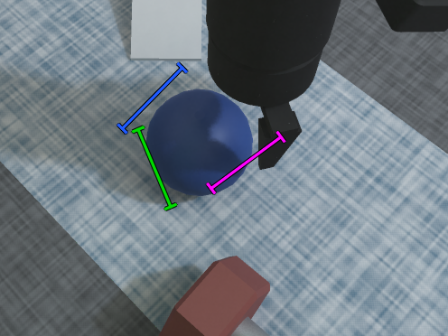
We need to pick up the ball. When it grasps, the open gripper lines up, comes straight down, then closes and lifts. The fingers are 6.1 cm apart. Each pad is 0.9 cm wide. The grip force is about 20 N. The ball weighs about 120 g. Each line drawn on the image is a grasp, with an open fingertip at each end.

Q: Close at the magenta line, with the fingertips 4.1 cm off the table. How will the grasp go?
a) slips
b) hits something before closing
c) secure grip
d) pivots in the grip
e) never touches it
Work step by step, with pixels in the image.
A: Open fingertips: (211, 188) and (280, 136)
Way in: a finger hits the ball at (207, 178).
Answer: b
